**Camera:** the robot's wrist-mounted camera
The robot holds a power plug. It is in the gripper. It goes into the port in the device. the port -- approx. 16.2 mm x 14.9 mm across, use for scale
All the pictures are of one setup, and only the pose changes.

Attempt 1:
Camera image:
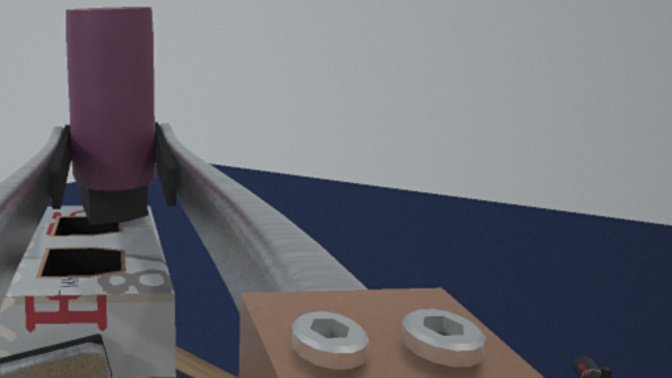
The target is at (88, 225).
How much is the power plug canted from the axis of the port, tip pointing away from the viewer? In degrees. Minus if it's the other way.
7
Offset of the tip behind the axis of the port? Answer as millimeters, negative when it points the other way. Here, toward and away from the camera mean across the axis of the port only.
5.2
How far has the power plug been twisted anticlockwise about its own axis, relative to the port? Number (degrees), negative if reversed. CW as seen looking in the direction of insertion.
11
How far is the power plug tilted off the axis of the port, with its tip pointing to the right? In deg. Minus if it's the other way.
0
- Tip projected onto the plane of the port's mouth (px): (114, 218)

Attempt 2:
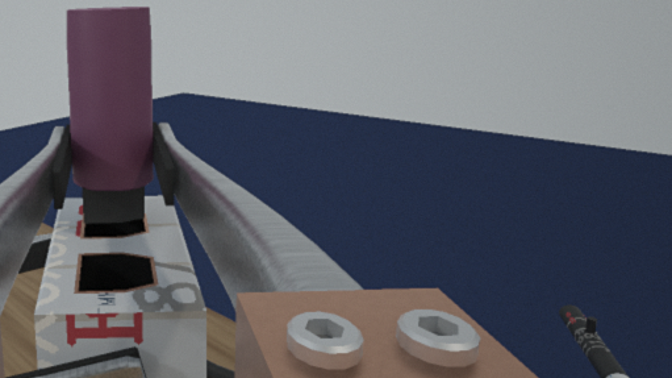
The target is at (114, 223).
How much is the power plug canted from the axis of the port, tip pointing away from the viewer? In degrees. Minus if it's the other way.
0
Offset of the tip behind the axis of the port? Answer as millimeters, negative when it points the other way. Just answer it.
0.0
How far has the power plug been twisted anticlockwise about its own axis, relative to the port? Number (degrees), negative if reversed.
0
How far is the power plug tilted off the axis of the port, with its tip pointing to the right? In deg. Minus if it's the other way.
0
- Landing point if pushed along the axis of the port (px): (114, 223)

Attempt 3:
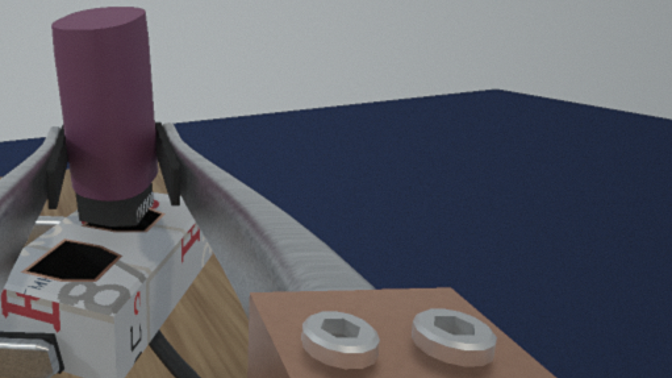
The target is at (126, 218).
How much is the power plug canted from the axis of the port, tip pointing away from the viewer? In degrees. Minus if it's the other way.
9
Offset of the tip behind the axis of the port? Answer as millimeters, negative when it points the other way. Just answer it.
0.9
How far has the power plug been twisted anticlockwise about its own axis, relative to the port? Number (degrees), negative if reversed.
1
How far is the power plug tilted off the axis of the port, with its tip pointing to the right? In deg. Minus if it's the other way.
3
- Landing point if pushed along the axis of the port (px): (119, 216)

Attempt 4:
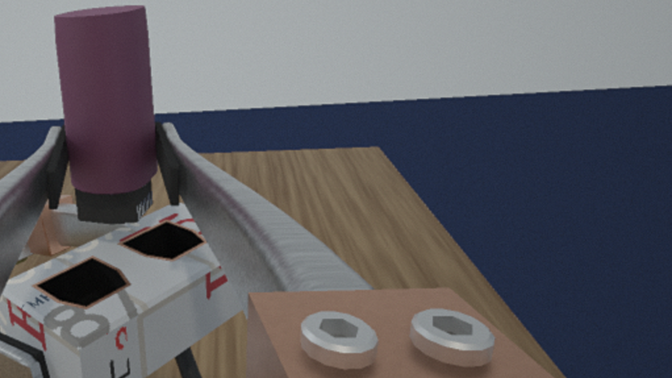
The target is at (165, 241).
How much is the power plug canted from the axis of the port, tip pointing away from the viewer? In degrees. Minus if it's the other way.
0
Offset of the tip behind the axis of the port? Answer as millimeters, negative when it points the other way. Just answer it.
3.9
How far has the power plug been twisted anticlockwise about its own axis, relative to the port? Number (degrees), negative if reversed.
25
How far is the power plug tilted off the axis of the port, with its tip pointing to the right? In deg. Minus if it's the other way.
0
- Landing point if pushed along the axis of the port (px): (120, 236)

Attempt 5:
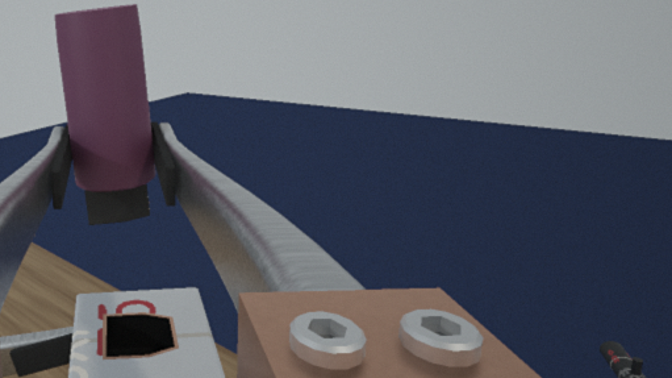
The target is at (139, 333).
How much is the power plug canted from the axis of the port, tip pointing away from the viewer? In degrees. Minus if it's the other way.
0
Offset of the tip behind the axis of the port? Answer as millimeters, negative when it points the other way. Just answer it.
18.5
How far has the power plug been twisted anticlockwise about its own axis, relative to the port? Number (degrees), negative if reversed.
-1
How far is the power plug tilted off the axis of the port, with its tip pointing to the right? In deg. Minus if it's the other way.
3
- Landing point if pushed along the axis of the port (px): (125, 293)

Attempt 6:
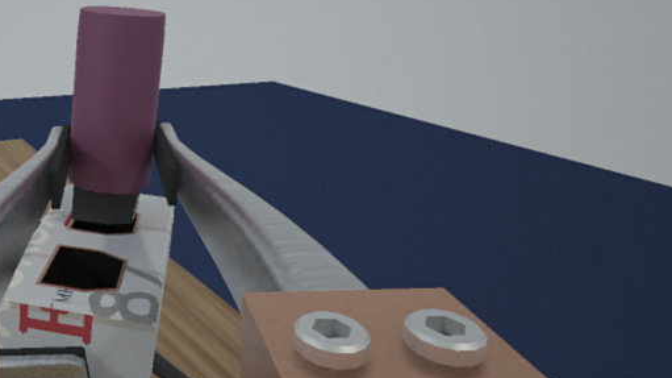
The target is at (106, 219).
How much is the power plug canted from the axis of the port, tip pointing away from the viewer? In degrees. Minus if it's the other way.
0
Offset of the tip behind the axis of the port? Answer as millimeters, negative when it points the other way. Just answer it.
-0.1
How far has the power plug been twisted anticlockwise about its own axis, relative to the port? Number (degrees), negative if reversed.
0
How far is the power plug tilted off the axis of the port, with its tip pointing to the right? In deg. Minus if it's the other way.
0
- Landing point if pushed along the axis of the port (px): (106, 219)

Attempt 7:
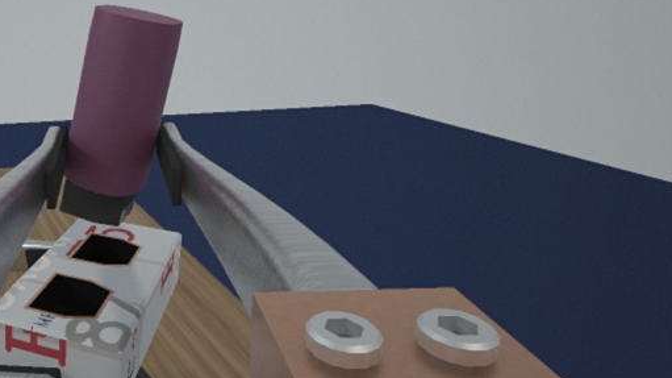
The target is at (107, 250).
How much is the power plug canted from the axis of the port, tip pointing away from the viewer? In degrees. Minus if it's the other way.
3
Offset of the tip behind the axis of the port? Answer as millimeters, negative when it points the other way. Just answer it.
-7.6
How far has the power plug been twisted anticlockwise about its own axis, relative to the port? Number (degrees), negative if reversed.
-1
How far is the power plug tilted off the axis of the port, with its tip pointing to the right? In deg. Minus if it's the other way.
-8
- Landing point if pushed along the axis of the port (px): (95, 263)
